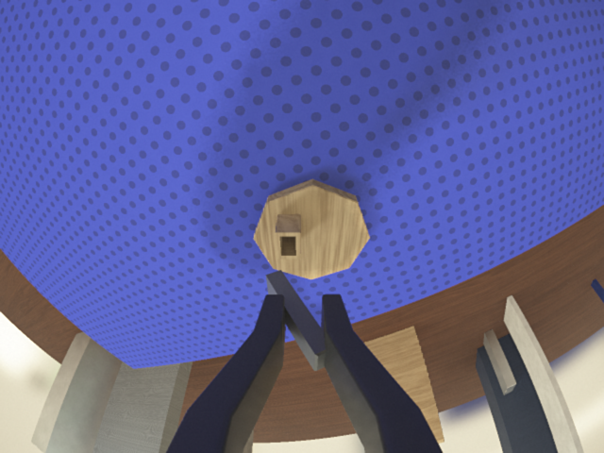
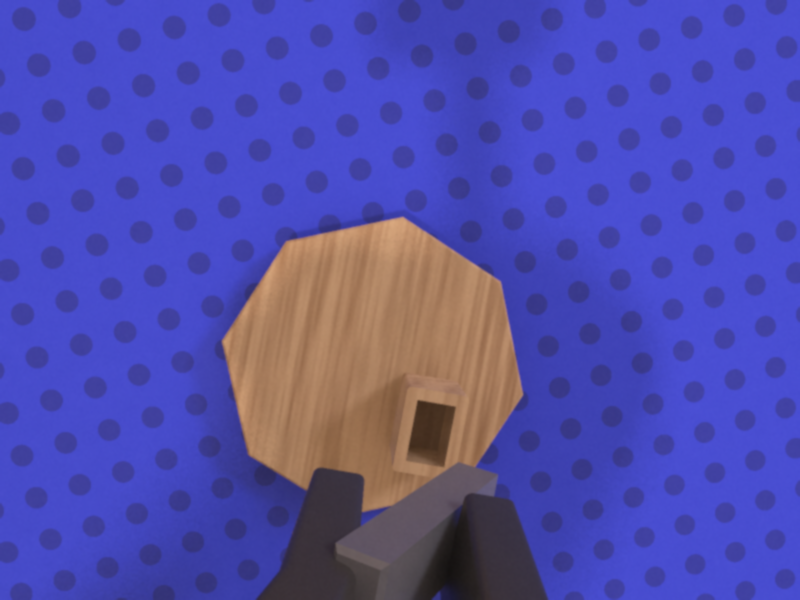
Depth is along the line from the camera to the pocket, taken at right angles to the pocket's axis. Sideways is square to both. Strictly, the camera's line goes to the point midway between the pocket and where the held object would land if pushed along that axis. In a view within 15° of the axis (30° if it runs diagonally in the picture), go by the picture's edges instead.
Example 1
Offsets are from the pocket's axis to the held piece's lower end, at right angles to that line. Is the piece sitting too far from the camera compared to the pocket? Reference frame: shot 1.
No

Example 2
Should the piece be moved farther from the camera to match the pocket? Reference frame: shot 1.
Yes

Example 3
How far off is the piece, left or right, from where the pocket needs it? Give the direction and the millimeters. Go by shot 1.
6.8 mm left

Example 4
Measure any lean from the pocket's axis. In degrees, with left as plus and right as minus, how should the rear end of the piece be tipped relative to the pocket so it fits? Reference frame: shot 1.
+26°

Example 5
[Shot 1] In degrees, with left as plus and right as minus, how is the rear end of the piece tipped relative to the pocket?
-26°

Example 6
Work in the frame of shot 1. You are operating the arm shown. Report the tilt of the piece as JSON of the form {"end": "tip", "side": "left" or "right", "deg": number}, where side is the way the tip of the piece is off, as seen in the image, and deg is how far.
{"end": "tip", "side": "left", "deg": 26}

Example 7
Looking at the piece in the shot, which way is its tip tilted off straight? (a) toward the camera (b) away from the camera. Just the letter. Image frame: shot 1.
b
